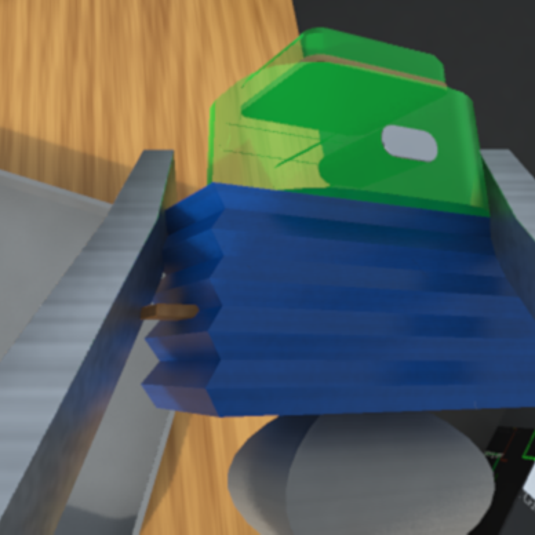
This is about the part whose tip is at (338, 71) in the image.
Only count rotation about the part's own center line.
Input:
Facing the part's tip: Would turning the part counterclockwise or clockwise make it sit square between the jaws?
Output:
Clockwise

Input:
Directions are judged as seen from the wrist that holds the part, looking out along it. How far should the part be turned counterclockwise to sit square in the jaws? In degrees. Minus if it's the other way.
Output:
27

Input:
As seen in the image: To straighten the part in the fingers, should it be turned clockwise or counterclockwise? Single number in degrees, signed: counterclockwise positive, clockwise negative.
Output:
27

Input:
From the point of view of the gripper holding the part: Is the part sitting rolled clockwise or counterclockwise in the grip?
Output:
Clockwise

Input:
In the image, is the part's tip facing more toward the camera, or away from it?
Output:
Away
